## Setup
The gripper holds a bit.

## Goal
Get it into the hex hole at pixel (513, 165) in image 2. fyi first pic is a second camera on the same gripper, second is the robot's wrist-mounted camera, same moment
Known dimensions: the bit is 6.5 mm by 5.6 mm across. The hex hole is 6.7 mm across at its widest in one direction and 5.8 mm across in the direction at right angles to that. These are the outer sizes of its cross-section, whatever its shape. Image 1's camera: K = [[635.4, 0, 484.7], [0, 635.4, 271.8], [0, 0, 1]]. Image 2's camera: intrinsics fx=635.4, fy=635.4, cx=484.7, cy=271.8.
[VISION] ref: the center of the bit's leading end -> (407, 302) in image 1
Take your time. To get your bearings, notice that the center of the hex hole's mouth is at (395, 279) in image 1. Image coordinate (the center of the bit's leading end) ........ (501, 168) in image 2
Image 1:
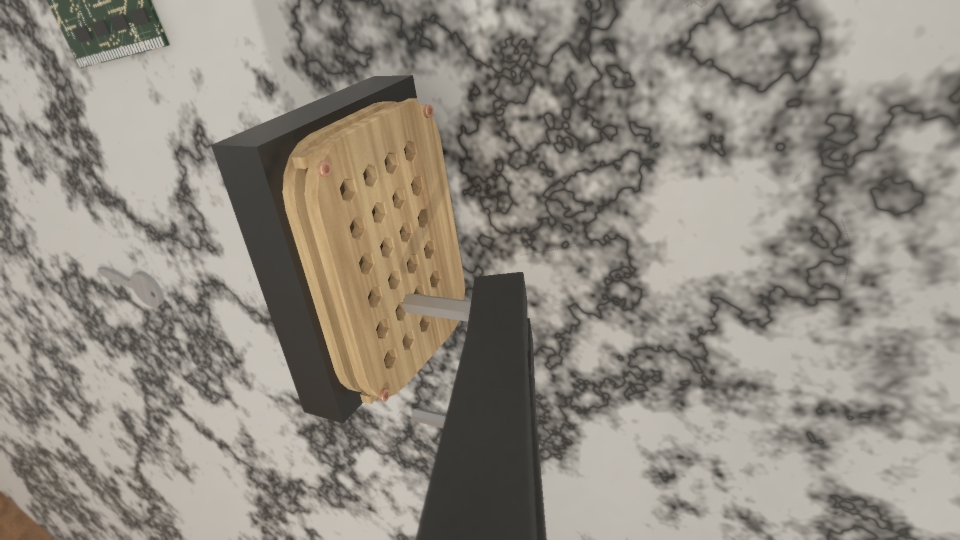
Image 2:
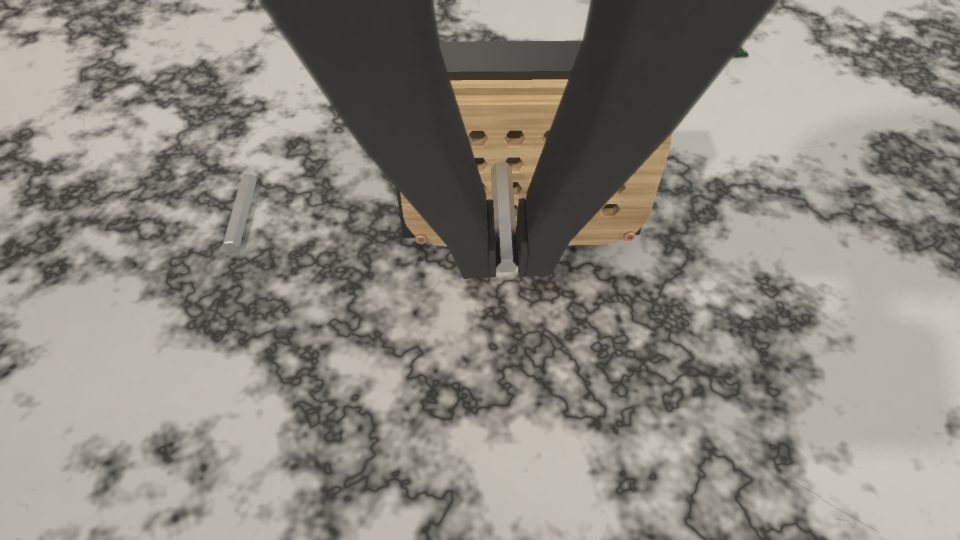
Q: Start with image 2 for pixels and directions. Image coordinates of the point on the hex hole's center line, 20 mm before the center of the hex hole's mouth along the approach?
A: (517, 209)
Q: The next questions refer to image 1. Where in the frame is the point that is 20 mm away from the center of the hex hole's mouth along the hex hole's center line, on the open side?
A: (450, 288)
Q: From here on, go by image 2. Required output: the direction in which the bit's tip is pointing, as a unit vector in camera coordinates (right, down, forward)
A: [-0.03, -0.80, 0.60]
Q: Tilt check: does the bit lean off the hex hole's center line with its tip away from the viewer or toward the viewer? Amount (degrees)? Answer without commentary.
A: 2.4 degrees toward
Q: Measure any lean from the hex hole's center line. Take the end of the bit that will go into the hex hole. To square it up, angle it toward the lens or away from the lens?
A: Away from the lens
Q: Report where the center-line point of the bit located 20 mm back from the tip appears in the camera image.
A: (504, 216)
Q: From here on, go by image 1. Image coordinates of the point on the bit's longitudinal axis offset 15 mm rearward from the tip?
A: (450, 308)
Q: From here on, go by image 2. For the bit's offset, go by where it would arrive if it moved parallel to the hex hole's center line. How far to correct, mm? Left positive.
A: -3.9 mm
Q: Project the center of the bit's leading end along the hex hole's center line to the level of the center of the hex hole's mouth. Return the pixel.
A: (500, 153)
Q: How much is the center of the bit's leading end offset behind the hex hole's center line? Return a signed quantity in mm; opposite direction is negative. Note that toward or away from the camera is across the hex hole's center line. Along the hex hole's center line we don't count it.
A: -5.2
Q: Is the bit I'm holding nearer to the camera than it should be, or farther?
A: It's nearer than it should be.
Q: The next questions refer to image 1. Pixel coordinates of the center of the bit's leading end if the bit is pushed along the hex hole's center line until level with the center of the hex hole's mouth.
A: (389, 299)
